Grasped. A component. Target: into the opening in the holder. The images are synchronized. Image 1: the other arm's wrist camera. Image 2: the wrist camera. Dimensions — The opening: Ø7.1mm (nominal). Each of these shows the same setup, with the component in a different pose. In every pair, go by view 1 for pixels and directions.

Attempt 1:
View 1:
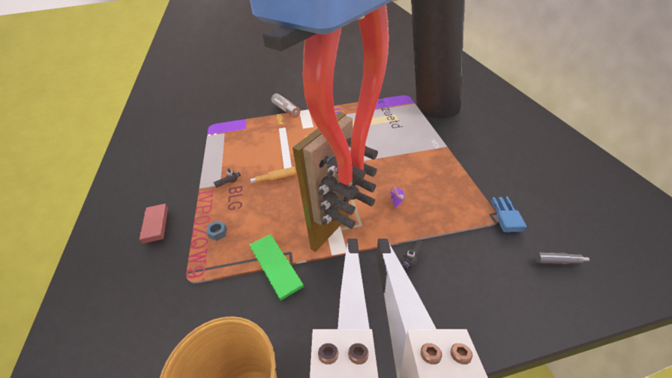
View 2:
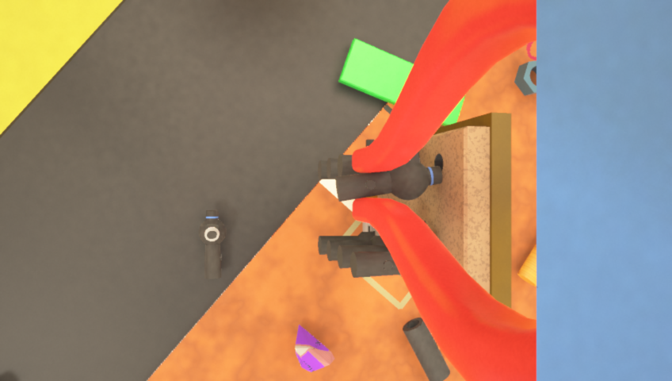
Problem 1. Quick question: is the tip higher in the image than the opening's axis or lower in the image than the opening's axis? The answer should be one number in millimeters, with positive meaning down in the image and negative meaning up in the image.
-4.3

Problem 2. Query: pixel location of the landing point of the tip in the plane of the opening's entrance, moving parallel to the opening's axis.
[324, 159]

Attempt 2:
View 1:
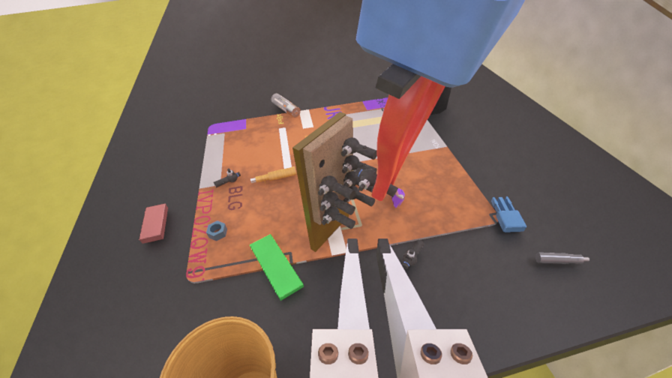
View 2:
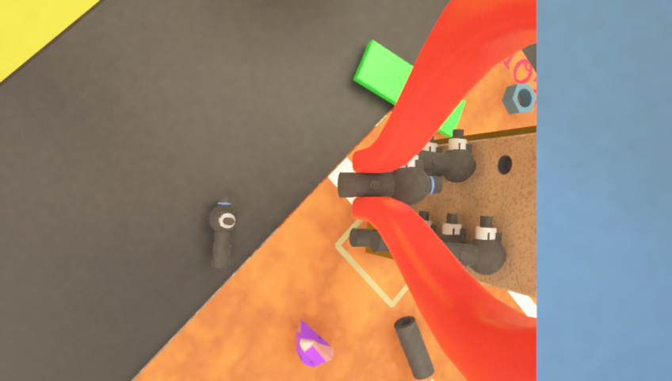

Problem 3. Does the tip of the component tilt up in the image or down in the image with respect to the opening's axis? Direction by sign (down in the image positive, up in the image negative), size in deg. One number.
-4.6

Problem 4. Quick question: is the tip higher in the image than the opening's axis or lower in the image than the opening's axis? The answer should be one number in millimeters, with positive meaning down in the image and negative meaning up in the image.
-6.4

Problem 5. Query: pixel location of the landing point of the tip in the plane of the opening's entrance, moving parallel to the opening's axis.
[329, 158]

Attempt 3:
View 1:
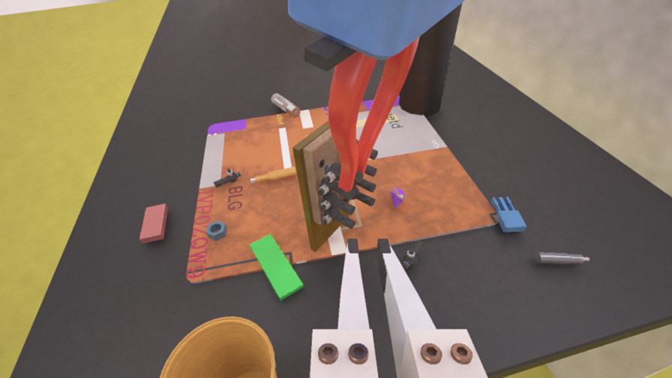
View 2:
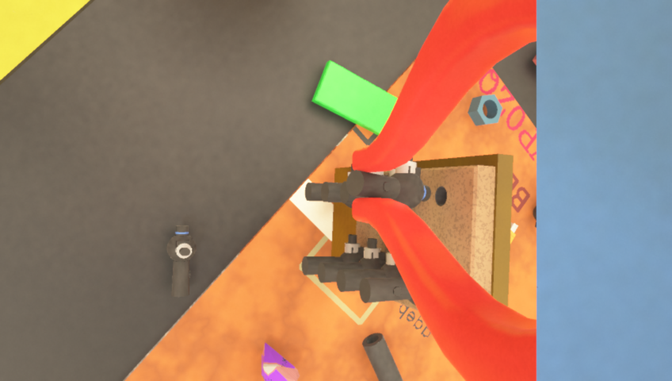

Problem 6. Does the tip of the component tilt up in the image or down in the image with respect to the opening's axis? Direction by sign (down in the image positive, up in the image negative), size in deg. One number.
7.6

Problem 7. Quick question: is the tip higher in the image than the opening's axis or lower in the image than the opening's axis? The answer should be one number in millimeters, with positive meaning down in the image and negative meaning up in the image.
2.2

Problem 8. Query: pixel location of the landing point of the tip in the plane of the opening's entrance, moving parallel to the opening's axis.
[321, 166]

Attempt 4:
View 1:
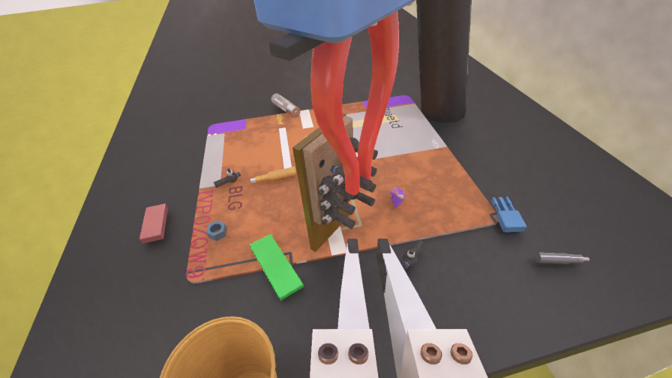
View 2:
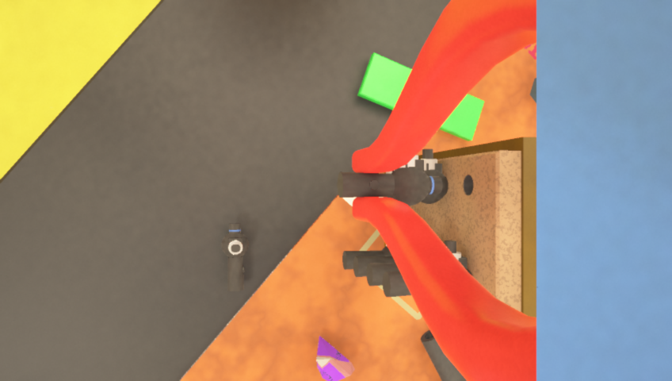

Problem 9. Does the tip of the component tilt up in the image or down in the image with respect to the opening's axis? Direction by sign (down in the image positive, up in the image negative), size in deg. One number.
0.0

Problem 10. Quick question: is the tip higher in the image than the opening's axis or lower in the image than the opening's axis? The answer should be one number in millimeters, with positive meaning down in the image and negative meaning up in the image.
0.0

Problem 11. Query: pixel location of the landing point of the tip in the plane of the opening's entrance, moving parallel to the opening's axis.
[321, 163]

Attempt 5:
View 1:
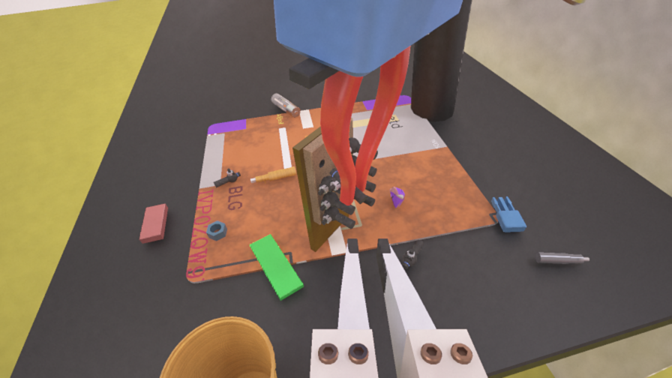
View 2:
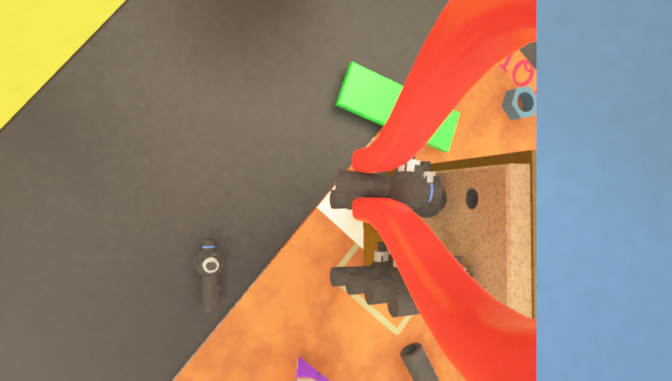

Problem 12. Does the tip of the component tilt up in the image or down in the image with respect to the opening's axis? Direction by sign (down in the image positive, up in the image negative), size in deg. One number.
-16.7

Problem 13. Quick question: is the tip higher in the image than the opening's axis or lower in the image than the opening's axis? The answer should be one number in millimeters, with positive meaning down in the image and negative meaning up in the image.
1.9

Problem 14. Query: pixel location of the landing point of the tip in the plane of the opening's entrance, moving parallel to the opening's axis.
[320, 165]

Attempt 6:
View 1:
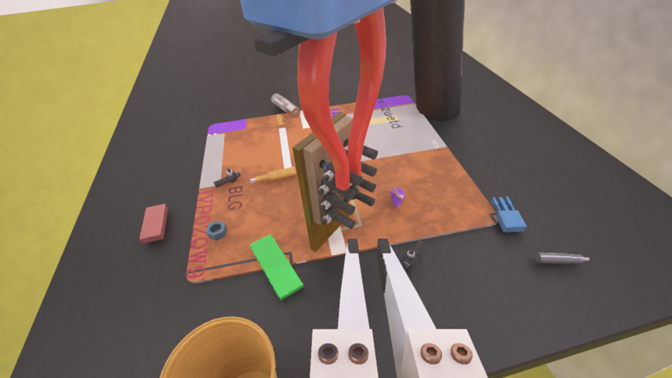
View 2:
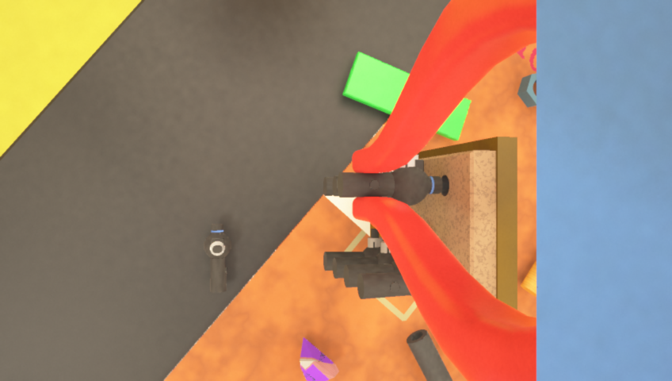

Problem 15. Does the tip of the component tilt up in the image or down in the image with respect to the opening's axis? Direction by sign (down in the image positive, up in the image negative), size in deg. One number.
0.0

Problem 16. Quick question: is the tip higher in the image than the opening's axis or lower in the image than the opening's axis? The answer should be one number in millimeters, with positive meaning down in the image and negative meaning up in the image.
0.2

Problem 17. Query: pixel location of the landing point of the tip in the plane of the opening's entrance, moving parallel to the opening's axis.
[321, 163]
